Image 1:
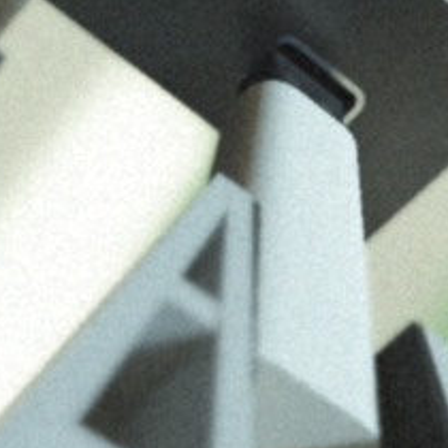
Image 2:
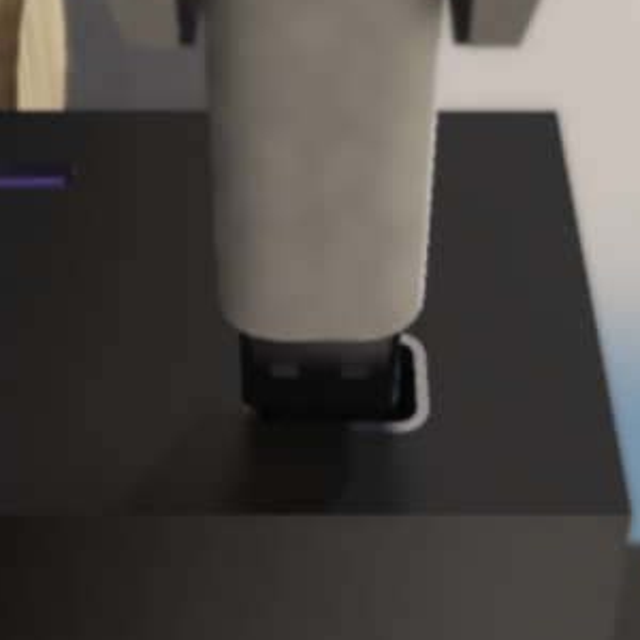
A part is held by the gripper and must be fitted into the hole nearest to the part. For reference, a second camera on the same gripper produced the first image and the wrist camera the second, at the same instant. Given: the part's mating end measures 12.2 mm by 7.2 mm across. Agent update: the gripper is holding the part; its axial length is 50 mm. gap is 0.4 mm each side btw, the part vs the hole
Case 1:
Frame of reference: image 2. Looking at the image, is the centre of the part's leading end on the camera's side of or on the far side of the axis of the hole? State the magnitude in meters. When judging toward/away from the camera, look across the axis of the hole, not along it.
camera's side, 0.001 m
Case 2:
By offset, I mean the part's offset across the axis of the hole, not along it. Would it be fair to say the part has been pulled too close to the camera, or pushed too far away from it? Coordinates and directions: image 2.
pulled
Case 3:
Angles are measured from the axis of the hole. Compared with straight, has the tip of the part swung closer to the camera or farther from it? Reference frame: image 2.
farther
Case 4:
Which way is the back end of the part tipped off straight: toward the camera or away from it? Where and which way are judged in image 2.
The back end is tipped toward the camera.
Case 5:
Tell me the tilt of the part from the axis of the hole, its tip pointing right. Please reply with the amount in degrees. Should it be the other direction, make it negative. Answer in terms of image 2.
-0.5
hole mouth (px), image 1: (304, 90)
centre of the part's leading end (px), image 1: (291, 96)
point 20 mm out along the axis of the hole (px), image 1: (304, 169)
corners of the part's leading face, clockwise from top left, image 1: (273, 47), (346, 106), (308, 142), (236, 86)
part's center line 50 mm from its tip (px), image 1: (266, 432)
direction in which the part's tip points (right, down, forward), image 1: [0.05, -0.41, 0.91]
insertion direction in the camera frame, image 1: [0.03, -0.38, 0.92]
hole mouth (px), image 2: (336, 381)
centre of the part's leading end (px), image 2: (319, 371)
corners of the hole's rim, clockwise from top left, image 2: (258, 341), (413, 341), (418, 422), (254, 422)
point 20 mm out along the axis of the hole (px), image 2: (337, 203)
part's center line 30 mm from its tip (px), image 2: (322, 96)
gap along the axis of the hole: 0.002 m
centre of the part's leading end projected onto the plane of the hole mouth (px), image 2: (319, 390)
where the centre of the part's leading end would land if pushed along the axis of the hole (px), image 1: (291, 89)
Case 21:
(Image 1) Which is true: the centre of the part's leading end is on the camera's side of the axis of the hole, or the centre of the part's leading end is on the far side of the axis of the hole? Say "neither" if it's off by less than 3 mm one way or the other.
neither
